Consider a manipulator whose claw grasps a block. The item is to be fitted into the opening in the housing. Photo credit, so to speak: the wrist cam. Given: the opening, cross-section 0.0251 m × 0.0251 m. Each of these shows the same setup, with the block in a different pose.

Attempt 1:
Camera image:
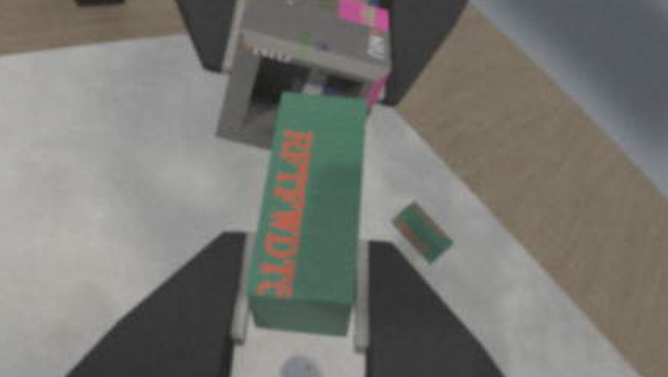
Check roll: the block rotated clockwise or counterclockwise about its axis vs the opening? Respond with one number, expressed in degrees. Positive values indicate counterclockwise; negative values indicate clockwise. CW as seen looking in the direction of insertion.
14

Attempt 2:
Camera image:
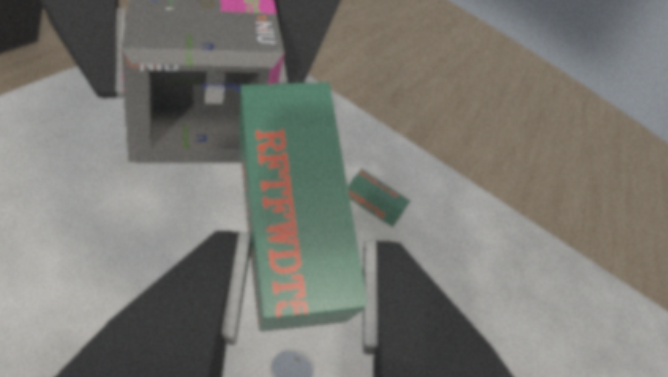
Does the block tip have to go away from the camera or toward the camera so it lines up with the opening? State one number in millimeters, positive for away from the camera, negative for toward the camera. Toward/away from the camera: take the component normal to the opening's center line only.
2.3
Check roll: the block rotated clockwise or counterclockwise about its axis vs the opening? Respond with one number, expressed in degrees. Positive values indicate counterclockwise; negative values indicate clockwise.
5
